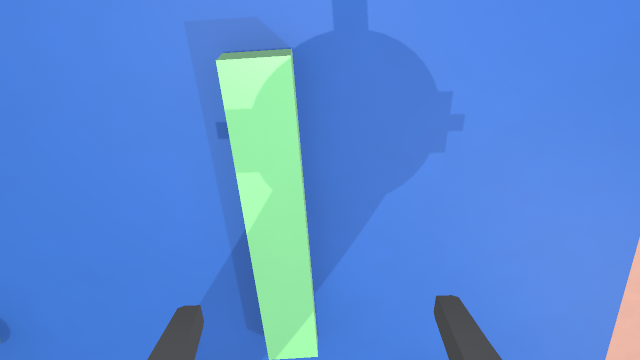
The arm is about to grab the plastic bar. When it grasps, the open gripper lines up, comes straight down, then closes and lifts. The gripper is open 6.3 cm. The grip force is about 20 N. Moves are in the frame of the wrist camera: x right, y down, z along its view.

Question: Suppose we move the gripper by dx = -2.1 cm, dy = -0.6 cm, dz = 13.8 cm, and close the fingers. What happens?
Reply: It's held firmly, and lifts cleanly.

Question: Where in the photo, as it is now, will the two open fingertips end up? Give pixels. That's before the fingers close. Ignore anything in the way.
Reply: (233, 229) and (335, 225)

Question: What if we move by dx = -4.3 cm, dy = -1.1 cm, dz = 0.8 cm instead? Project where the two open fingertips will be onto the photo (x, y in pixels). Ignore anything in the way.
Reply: (62, 266) and (279, 257)

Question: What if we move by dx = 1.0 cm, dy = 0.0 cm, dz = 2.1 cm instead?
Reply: (254, 291) and (447, 283)
